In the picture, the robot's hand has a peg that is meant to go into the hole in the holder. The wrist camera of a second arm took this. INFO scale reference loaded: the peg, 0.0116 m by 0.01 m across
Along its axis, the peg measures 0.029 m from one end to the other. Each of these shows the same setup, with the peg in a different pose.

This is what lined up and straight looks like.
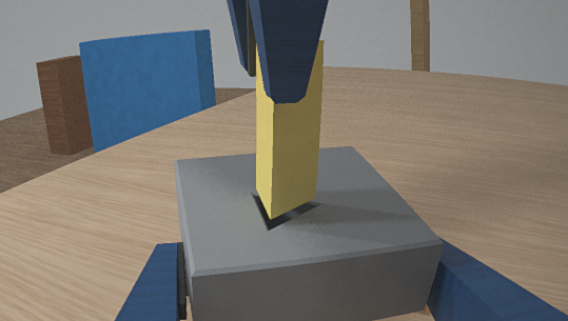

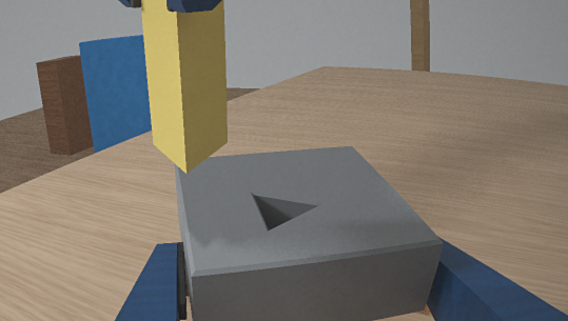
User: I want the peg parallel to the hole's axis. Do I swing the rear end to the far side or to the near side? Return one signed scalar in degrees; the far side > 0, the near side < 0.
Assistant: 2.0

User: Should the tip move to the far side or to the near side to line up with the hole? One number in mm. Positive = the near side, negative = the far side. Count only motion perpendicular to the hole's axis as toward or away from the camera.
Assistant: -10.4

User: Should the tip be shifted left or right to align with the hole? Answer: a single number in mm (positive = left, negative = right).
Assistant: -14.9

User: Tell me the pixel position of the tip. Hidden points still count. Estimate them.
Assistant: x=189, y=152

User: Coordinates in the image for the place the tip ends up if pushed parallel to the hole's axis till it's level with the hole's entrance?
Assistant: x=194, y=239

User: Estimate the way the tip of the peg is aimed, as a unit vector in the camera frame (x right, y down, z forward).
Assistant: [0.06, 0.86, 0.51]

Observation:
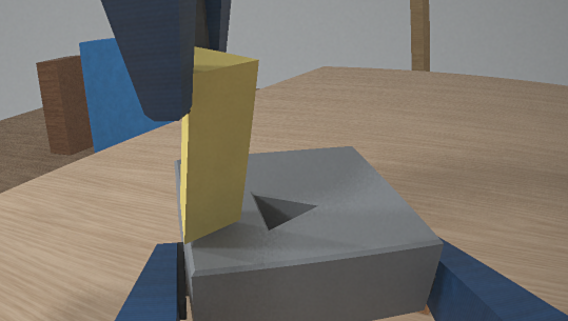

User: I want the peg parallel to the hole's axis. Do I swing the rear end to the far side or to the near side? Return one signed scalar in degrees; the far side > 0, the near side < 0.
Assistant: 8.3

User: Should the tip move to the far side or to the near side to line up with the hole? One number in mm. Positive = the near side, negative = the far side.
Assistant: -6.6

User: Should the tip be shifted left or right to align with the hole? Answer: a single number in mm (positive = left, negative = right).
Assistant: -13.9

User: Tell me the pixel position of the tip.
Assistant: x=201, y=220

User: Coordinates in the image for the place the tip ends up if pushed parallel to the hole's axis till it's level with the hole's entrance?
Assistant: x=202, y=227

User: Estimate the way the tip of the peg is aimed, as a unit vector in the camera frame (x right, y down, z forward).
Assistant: [-0.02, 0.79, 0.61]

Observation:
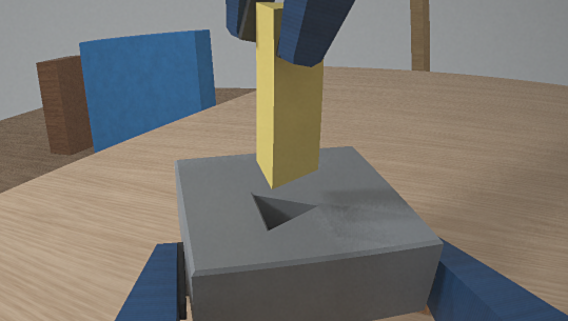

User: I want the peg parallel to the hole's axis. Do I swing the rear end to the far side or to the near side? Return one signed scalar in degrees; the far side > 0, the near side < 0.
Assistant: 0.0

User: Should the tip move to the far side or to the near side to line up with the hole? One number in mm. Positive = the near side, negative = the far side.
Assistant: 0.0

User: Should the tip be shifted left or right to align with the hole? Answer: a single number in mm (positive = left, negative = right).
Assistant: 0.1

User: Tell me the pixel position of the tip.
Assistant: x=282, y=172

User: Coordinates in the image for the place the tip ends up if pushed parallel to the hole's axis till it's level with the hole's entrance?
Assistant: x=280, y=207

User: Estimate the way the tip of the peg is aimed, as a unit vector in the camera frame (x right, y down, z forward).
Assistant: [0.06, 0.88, 0.48]

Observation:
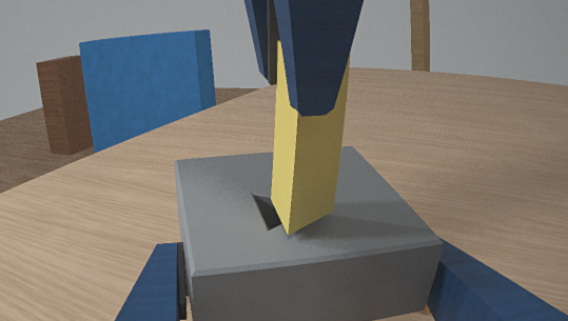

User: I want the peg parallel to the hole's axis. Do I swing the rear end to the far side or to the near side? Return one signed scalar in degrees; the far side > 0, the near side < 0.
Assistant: 1.3

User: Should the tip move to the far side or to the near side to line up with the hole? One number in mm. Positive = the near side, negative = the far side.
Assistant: -4.1

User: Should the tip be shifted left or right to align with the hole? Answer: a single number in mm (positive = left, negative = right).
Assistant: 3.1

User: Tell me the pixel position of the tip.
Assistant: x=297, y=214

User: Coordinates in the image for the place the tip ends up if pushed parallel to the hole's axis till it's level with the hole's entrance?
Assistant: x=296, y=220

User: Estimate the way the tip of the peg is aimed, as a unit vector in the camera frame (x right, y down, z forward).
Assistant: [0.04, 0.86, 0.50]

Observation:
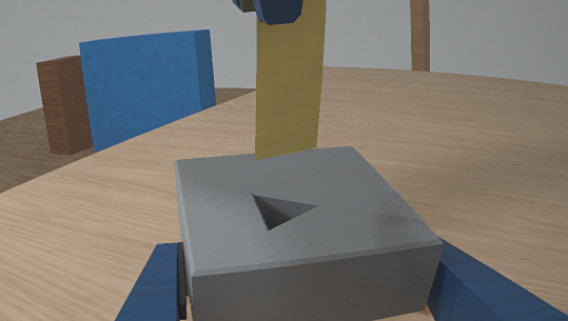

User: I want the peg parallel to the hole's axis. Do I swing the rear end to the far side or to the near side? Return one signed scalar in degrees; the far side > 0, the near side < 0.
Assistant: 4.3

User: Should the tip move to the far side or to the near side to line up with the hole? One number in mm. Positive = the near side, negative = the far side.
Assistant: -2.0

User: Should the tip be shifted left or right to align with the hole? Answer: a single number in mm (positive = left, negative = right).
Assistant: -1.1

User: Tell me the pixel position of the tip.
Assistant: x=276, y=145

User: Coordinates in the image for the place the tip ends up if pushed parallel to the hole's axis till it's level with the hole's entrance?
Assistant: x=274, y=213

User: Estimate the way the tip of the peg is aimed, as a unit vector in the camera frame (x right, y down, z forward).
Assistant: [0.05, 0.84, 0.54]

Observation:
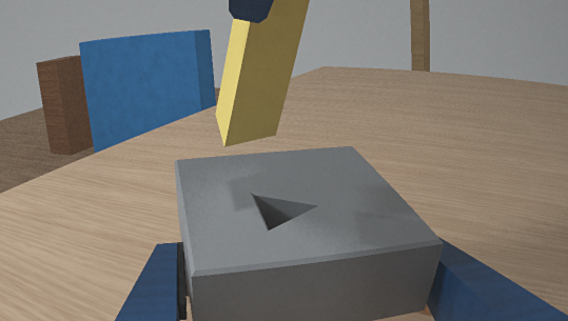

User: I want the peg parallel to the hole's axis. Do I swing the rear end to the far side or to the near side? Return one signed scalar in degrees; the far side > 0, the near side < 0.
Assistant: 6.2

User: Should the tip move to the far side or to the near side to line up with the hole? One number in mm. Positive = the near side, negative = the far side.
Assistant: 0.7

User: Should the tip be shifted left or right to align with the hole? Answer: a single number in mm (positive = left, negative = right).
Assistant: -7.6

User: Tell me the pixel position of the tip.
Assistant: x=238, y=131

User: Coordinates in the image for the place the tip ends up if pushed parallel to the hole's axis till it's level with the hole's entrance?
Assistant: x=239, y=204

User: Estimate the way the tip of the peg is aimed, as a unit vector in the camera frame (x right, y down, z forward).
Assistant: [-0.13, 0.80, 0.59]

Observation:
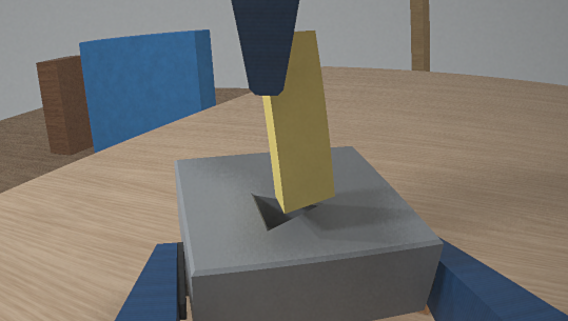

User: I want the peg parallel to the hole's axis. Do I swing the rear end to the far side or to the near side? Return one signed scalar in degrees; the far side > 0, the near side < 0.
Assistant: -13.0

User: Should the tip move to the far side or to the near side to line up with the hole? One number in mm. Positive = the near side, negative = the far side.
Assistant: -2.2

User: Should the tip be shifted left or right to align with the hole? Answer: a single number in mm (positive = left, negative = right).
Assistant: 3.2

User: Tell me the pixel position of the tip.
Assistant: x=298, y=201

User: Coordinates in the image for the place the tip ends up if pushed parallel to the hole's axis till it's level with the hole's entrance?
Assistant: x=297, y=214

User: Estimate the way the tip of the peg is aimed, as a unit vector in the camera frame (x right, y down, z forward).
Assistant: [0.16, 0.96, 0.24]
